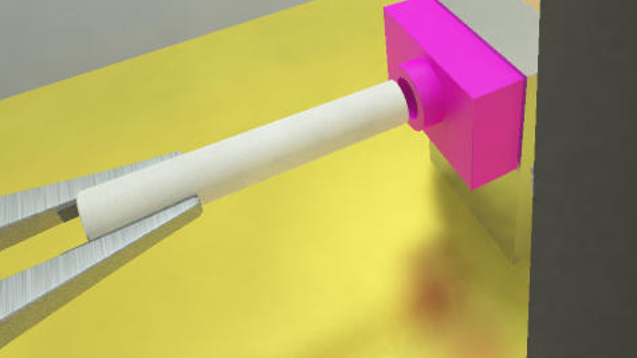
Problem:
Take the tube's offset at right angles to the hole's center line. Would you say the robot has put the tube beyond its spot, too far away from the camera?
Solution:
No
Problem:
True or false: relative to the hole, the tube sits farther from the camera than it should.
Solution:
False
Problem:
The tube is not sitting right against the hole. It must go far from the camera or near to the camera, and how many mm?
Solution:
Far from the camera, by 8.5 mm.
